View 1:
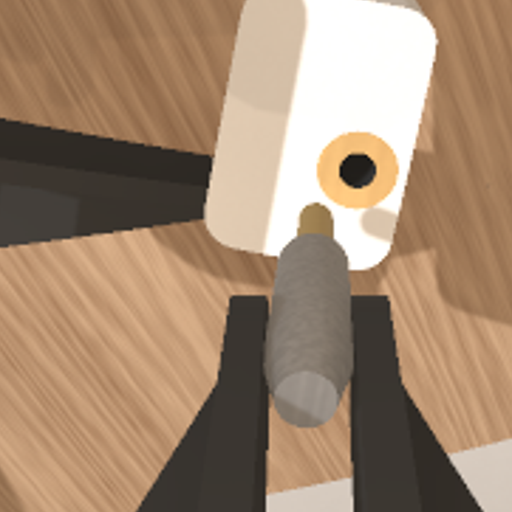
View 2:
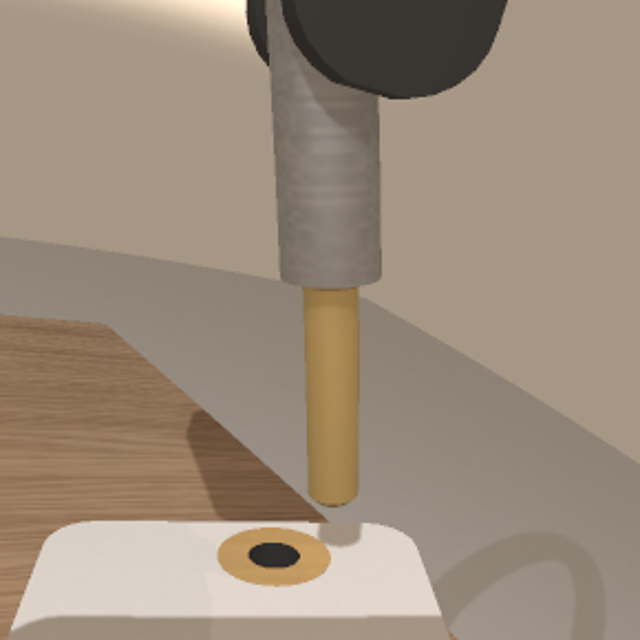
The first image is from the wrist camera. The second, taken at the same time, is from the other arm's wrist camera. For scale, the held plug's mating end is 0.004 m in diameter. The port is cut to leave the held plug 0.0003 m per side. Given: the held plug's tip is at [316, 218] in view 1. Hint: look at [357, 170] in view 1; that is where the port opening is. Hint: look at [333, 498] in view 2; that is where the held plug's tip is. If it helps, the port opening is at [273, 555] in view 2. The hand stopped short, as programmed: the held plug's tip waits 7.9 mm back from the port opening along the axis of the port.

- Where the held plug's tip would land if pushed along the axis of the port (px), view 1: [316, 196]
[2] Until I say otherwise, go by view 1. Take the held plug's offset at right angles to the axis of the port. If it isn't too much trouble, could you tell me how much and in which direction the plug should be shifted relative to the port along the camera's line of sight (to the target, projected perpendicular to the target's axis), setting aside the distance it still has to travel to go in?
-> 3.1 mm toward the camera
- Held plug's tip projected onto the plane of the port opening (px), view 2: [326, 582]
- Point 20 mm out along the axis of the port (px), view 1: [364, 227]
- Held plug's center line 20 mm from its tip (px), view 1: [312, 273]
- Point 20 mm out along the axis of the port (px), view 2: [281, 335]
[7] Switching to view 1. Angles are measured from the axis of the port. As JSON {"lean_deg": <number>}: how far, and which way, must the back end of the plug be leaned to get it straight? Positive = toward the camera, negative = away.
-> {"lean_deg": -4}
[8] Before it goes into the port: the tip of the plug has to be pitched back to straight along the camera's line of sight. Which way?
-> Toward the lens
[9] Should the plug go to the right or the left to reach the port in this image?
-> The right
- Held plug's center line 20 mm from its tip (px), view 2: [329, 249]
